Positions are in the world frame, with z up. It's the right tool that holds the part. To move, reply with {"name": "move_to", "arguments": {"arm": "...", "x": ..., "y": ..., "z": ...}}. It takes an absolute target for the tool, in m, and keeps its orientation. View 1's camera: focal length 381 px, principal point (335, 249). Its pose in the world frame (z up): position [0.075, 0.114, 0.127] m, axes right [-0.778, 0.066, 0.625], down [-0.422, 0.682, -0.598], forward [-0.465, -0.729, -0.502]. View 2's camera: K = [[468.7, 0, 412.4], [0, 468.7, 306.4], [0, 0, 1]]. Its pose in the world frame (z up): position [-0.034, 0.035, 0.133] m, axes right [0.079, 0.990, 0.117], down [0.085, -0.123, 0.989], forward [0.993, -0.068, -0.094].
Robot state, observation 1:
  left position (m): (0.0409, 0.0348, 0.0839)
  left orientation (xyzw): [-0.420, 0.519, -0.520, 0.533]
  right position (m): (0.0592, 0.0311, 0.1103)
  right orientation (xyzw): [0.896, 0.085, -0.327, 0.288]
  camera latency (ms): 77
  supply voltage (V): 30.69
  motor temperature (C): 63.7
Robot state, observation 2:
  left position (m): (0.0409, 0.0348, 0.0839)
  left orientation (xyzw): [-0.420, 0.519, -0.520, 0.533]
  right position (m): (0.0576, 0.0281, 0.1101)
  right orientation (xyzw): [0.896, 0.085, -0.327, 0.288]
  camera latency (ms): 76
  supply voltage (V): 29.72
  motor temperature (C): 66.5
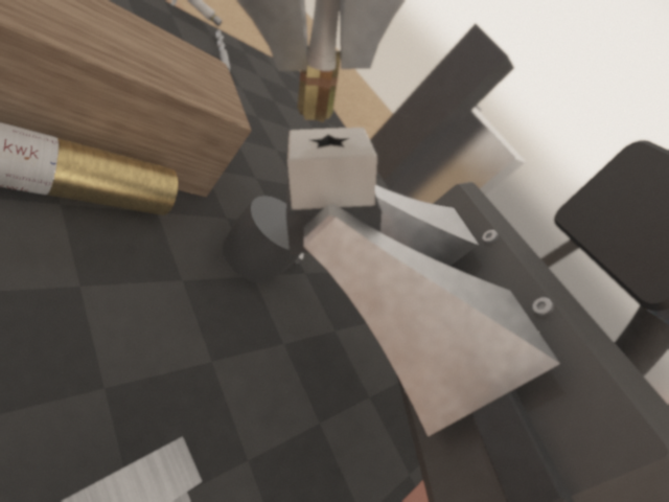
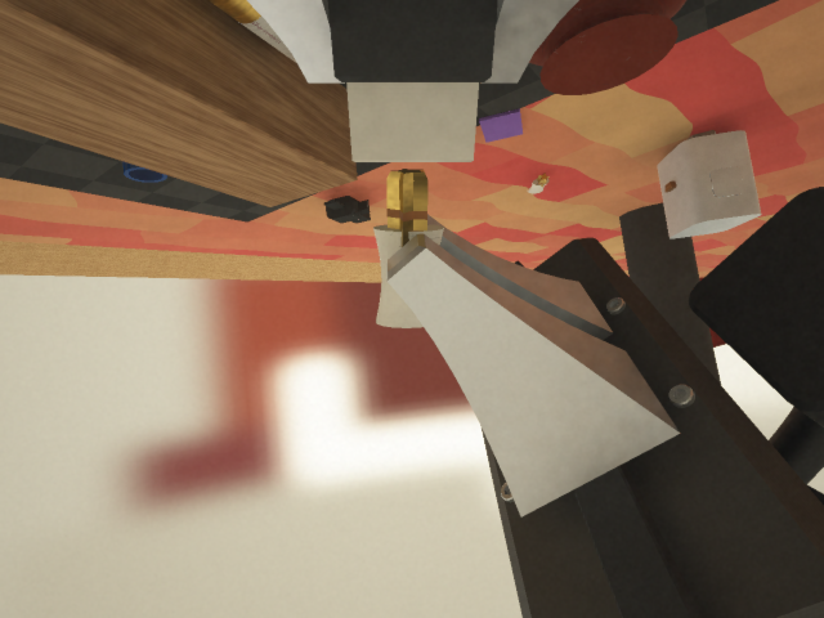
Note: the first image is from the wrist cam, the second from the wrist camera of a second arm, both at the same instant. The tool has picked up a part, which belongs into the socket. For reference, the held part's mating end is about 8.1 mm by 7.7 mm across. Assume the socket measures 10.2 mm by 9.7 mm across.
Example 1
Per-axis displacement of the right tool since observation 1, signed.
(-0.0016, -0.0030, -0.0002)
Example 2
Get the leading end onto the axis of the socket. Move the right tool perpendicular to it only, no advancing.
{"name": "move_to", "arguments": {"arm": "right", "x": 0.0551, "y": 0.0287, "z": 0.1122}}
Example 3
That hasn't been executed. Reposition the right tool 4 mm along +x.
{"name": "move_to", "arguments": {"arm": "right", "x": 0.0616, "y": 0.0281, "z": 0.1101}}
